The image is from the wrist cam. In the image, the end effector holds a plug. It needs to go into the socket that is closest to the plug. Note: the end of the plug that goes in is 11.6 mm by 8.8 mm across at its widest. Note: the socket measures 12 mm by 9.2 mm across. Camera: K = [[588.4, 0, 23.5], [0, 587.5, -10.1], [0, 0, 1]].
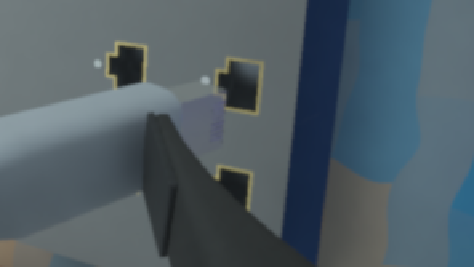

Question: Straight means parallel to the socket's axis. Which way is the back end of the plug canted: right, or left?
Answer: It's canted left.
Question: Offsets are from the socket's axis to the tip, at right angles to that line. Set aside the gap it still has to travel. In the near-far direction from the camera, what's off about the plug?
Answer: It's too near the camera.
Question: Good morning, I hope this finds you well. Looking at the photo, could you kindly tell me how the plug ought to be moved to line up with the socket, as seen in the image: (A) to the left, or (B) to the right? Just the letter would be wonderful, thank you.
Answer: B
